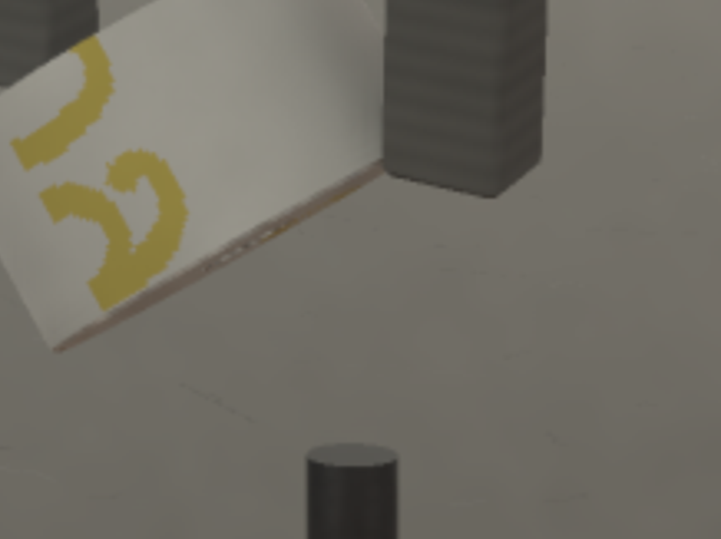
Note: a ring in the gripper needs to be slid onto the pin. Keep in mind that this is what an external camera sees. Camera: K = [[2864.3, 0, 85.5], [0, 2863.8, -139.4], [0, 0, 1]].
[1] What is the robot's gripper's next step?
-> Swing the ring's tail end 29° to the right and 12° nearer to the camera, pivoting on its leading end. Move the ring 7 mm to the right and 3 mm further from the camera. Then push it straight on.
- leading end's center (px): [247, 245]
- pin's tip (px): [352, 454]
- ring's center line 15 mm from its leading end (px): [143, 60]
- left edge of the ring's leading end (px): [53, 354]
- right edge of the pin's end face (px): [398, 455]
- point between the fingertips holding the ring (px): [233, 117]
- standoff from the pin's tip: 16 mm
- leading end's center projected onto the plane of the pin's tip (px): [249, 465]
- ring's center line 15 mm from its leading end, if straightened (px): [245, 33]
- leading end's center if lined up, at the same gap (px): [350, 237]
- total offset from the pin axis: 8 mm
